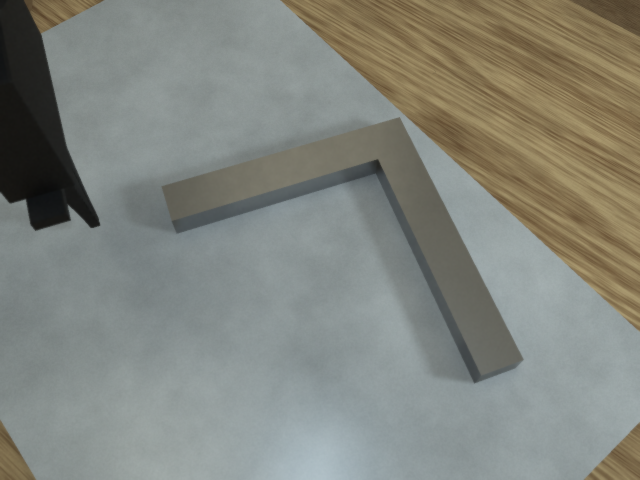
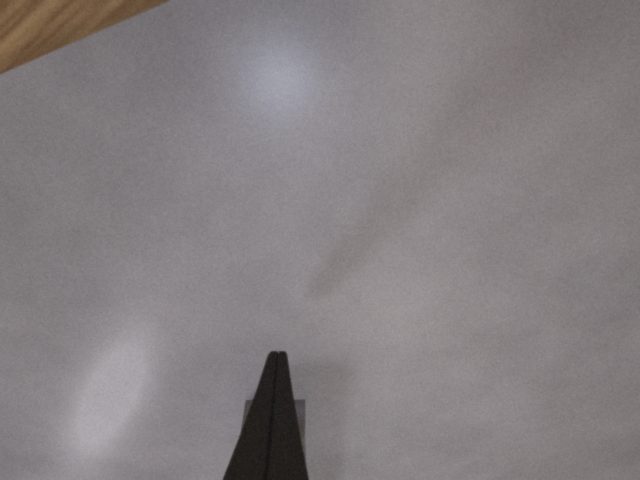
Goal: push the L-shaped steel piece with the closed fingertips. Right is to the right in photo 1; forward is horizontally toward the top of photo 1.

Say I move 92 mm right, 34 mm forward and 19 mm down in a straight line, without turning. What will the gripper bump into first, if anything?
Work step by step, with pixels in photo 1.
Path of the gripper's tip: [95, 223] to [269, 188]
Height above the table: 10 mm to -9 mm
After 39 mm, a finger hits the L-shaped steel piece at [167, 203].
Answer: The L-shaped steel piece
